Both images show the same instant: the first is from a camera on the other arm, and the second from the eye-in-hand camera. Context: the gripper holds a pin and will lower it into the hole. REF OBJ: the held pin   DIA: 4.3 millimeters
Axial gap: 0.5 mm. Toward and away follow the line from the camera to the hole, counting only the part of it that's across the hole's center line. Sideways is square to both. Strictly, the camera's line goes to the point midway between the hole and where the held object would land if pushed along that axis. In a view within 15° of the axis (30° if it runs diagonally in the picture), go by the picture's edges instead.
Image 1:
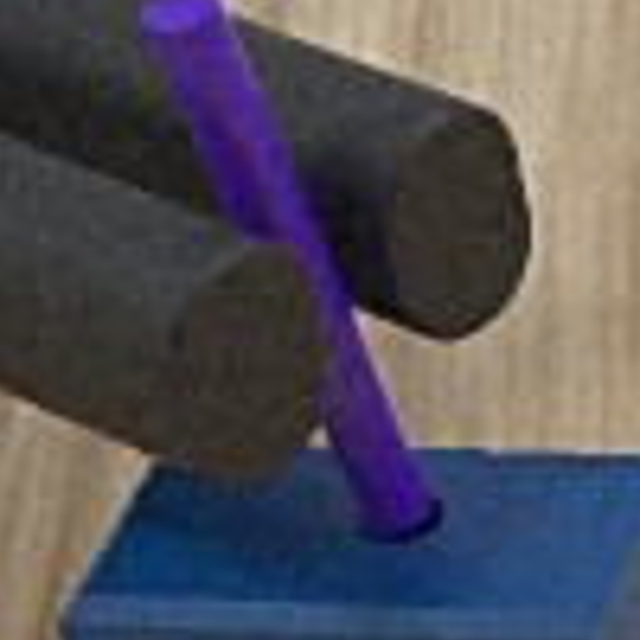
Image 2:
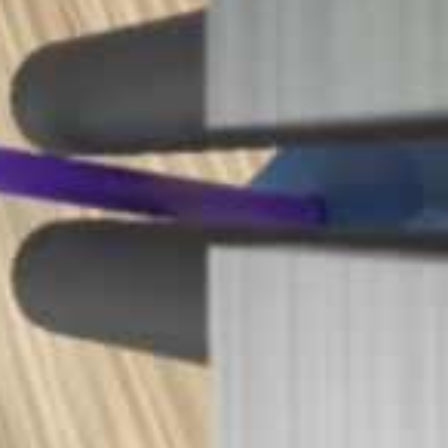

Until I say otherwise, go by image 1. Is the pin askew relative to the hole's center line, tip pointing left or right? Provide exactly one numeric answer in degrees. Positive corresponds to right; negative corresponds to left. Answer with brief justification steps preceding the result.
Tip at (398, 511)
30 mm back along its center line: (240, 146)
If it were straight, that would be at (300, 105)
The difference has a component of 67.8 px left
At about 18.09 px/mm, that's 67.8 / 18.09 = 3.7 mm
Its back end leans asin(3.7 / 30) = 7° that way, so its tip points right
So: 7
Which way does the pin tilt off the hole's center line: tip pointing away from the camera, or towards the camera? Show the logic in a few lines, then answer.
If it were straight, the pin would be seen about 54° from end-on
It's seen about 50° from end-on
Its back end leans 54 - 50 = 4° towards the camera, so its tip points away from the camera
So: away
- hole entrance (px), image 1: (399, 517)
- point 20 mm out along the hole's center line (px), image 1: (336, 253)
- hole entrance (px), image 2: (311, 219)
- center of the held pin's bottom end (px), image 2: (306, 219)
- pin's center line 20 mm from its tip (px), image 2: (115, 188)
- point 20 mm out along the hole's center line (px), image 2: (116, 221)
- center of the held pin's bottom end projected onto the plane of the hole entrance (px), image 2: (311, 219)
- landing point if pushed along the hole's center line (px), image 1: (399, 517)
